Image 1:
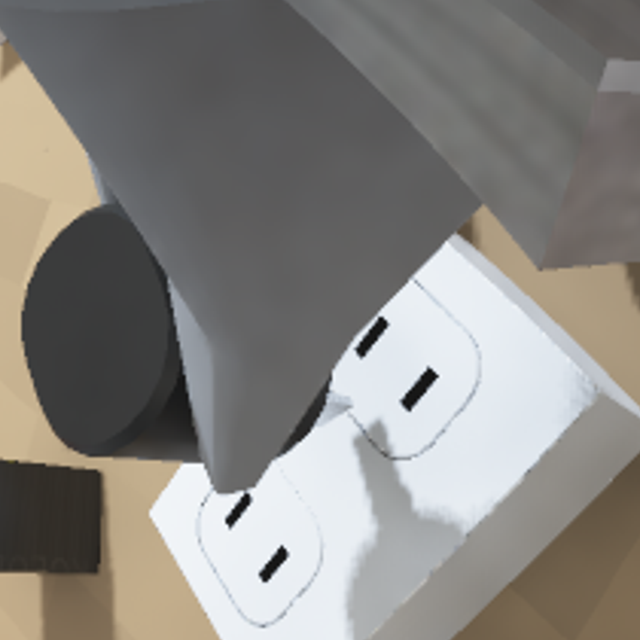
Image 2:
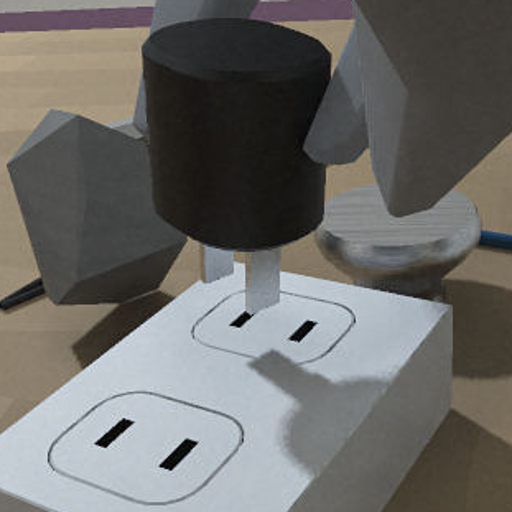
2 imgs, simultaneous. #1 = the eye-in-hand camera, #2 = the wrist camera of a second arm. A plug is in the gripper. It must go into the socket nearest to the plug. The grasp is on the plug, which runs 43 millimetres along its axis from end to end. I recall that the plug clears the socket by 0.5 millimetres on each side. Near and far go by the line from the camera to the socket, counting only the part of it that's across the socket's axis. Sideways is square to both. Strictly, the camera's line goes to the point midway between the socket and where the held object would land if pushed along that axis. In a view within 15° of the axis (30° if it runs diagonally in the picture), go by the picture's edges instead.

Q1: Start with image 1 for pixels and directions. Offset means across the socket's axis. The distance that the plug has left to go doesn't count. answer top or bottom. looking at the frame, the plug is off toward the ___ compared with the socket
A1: bottom
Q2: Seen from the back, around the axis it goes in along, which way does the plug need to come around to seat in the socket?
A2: Counterclockwise
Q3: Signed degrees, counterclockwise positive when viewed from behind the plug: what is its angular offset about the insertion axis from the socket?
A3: -18.8
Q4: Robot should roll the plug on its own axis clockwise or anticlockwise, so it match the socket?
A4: anticlockwise
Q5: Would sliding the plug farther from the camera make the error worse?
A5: Yes
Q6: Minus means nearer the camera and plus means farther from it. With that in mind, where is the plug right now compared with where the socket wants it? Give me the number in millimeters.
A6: +4.3 mm
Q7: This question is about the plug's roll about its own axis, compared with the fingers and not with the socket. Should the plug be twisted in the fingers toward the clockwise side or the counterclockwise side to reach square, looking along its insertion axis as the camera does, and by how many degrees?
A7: the counterclockwise side, 10.2 degrees
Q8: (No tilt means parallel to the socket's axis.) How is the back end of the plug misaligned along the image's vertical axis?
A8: Tilted down
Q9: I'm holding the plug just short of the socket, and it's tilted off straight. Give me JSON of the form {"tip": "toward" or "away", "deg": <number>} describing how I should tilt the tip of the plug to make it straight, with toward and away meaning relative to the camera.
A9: {"tip": "toward", "deg": 6.4}
